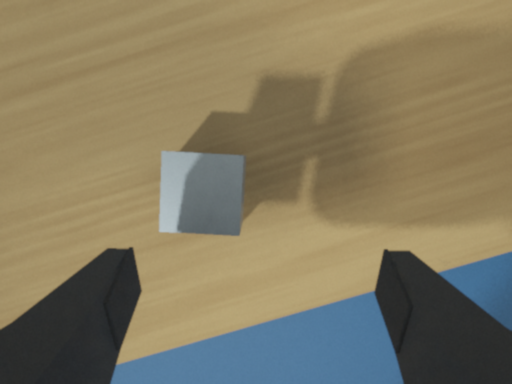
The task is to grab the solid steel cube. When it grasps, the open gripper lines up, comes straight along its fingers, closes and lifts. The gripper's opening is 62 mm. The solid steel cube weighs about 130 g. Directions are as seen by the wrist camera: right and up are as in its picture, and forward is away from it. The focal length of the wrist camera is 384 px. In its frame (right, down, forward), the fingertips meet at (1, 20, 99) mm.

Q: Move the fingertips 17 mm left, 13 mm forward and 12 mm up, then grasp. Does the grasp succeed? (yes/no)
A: no

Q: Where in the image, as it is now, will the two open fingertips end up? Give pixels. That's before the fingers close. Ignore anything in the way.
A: (93, 219) and (305, 221)

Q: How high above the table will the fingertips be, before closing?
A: 36 mm
